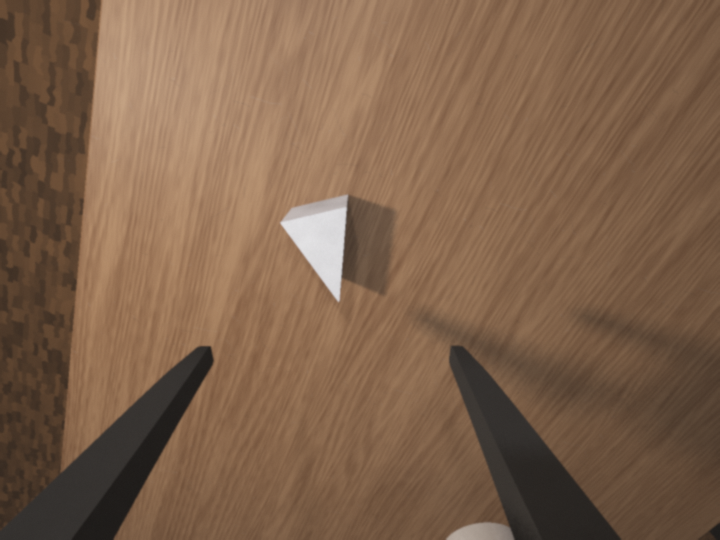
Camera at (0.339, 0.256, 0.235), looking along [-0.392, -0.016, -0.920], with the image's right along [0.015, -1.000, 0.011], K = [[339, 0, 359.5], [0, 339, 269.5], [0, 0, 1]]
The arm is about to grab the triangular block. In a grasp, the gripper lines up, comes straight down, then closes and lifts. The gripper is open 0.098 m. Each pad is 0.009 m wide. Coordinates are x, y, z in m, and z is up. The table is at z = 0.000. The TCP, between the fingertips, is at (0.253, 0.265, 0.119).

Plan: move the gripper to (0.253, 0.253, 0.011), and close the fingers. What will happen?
It's held firmly, and lifts cleanly.

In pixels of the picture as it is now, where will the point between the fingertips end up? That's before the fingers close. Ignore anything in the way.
(359, 257)
